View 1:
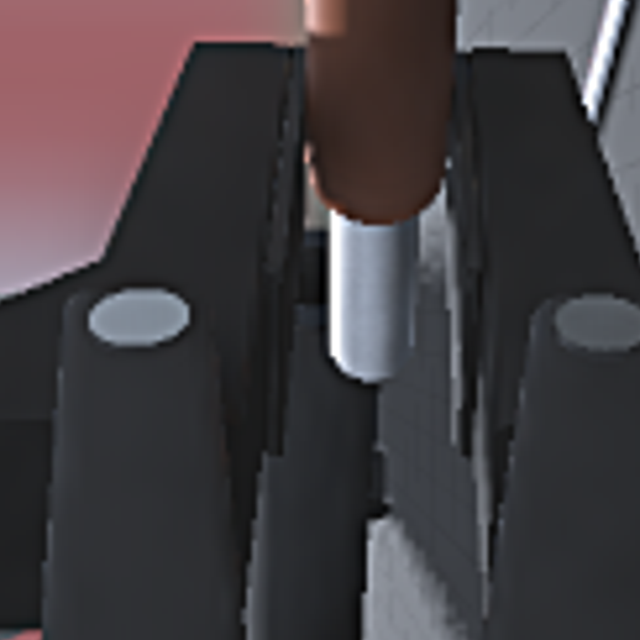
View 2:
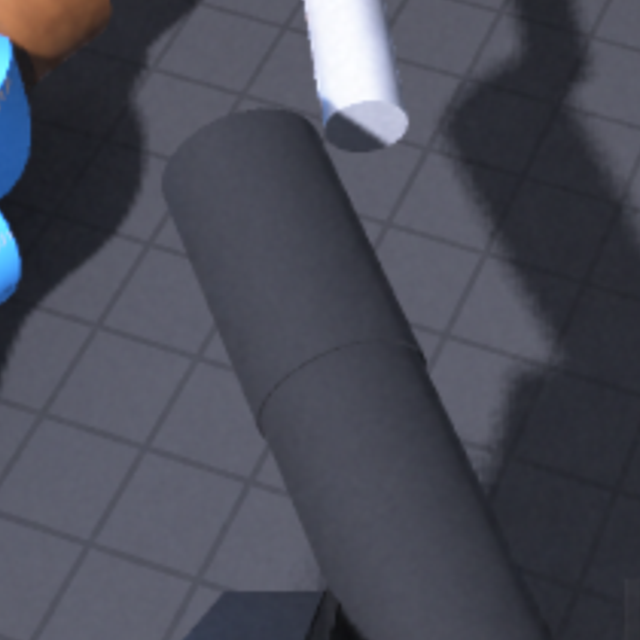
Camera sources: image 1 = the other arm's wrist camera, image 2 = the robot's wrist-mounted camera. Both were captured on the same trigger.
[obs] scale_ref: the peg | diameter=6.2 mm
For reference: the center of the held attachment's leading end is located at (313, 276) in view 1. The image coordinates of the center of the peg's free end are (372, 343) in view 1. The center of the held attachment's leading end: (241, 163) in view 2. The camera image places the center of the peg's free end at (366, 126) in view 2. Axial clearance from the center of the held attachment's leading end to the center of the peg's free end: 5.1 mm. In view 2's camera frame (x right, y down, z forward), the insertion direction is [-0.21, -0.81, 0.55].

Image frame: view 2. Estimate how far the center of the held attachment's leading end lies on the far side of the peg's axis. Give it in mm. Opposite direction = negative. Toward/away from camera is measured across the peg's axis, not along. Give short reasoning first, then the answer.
View 2: leading end at (241, 163), peg at (366, 126)
View 1: leading end at (313, 276), peg at (372, 343)
Let g be the gap along the axis, d the offset away from view 2's camera, and s the offset to the right in view 2
s ≈ -9.3 mm
In view 2 it looks 1.2 mm out along the axis: 0.79 g + 0.61 d + 0.02 s = 1.2
In view 1 it looks -5.0 mm across the axis (right is positive): 1.0 d + 0.06 s = -5.0
Solving: g = 5.2 mm, d = -4.4 mm
Answer: -4.4

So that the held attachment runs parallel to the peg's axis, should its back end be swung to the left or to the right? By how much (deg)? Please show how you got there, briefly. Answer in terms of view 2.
Leading end at (241, 163)
30 mm back along its center line: (394, 511)
If it were straight, that would be at (288, 547)
The difference has a component of 110.3 px to the right
At about 16.3 px/mm, that's 110.3 / 16.3 = 6.8 mm
Its back end leans asin(6.8 / 30) = 13° that way, so its leading end points to the left
Answer: 13 deg left

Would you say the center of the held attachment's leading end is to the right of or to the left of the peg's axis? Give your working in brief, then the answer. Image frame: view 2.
Leading end at (241, 163), peg at (366, 126)
Gap along the axis ≈ 5.1 mm
Pushed straight on, it lands at (234, 106)
Its miss has a component of 127.8 px to the left
Scale that way ≈ 13.8 px/mm
Offset = 127.8 / 13.8 = 9.3 mm
Answer: left

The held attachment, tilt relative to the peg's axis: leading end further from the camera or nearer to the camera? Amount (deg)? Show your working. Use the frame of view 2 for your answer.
If it were straight, the held attachment would be seen about 53° from end-on
It's seen about 52° from end-on
Its back end leans 53 - 52 = 1° nearer to the camera, so its leading end points further from the camera
Answer: 1 deg further
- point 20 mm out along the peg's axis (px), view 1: (369, 465)
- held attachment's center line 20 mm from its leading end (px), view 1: (309, 441)
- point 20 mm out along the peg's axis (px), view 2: (404, 353)
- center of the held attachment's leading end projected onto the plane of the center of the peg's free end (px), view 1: (312, 241)

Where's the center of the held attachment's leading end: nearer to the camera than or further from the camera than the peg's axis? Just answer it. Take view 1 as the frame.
further

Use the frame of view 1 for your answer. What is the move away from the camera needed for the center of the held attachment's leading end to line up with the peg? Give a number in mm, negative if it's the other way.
-9.1
